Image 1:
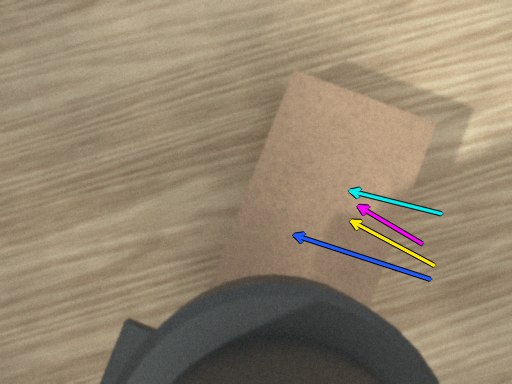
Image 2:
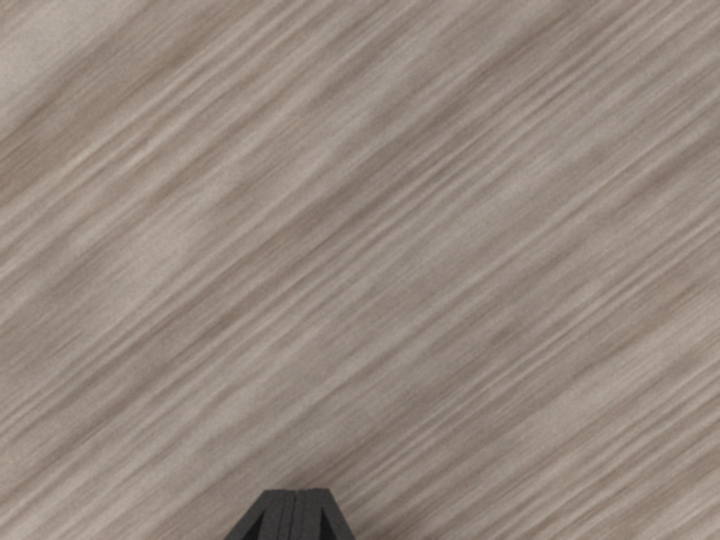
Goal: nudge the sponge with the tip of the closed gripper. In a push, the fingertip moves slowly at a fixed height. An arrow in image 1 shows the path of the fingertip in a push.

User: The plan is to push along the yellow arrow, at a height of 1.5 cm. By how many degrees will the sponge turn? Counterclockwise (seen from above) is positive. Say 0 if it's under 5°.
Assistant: 0

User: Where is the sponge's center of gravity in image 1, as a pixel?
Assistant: [319, 206]
